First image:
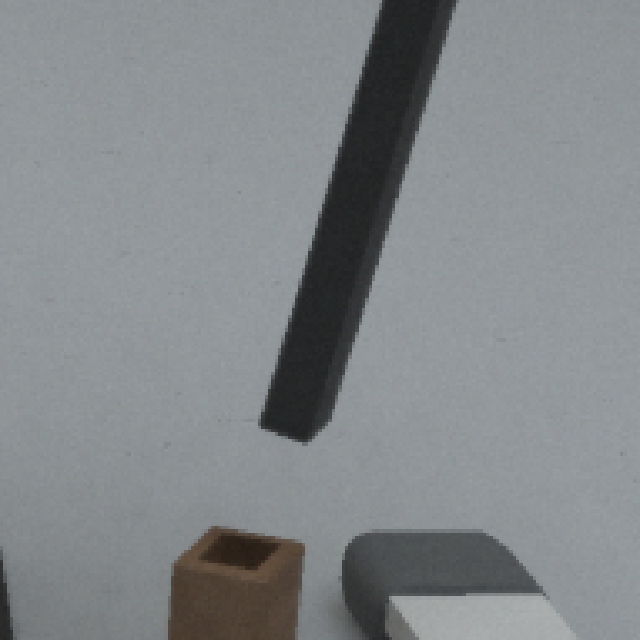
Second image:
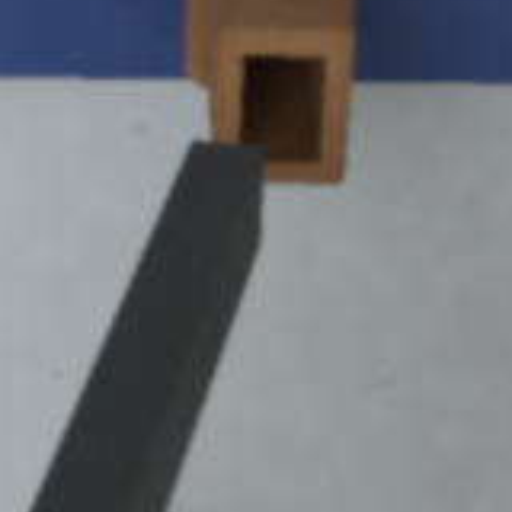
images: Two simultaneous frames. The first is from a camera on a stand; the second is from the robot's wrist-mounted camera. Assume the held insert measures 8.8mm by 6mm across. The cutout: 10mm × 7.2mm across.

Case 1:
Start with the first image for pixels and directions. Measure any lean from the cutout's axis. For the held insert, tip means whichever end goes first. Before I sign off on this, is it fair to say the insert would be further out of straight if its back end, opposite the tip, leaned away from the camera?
No
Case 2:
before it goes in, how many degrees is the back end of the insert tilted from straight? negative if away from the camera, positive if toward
+3.0°
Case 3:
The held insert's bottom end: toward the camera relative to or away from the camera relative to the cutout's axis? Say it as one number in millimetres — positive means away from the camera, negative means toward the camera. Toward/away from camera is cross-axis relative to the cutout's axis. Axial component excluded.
-1
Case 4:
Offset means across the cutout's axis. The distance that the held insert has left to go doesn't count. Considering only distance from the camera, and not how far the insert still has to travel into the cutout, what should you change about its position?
Move it farther from the camera
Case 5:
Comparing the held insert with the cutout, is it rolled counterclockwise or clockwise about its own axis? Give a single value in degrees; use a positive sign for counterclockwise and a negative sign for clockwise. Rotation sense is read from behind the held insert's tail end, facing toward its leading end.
0.0
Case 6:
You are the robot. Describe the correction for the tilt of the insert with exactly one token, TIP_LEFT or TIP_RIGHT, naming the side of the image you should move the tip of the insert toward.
TIP_RIGHT
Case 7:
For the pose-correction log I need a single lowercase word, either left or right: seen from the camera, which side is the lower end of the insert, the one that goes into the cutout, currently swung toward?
left
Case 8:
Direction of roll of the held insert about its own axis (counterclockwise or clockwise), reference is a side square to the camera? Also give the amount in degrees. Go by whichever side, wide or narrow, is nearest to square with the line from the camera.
clockwise, 11.9°
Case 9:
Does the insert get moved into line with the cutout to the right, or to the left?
left
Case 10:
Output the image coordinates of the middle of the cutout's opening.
(239, 551)
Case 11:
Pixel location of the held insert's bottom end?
(293, 426)
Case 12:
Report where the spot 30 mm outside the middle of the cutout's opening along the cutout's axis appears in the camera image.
(261, 299)
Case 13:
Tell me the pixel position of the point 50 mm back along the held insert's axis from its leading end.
(419, 2)
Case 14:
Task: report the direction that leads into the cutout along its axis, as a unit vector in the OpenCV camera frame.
[-0.06, 0.90, 0.43]
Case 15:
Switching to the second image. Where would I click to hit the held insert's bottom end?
(227, 190)
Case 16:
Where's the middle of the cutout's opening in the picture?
(281, 109)
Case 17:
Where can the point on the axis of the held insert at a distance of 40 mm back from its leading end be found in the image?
(128, 442)
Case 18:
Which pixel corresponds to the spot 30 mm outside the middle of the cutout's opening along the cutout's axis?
(298, 271)
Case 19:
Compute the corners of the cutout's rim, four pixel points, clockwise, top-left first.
(242, 54), (327, 55), (320, 163), (237, 162)
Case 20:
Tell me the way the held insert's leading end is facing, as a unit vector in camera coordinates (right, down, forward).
[0.22, -0.52, 0.83]
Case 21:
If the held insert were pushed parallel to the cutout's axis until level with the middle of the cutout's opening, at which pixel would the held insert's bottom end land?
(223, 109)
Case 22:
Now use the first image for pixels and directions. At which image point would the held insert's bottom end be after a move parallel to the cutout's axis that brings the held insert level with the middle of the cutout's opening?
(281, 559)
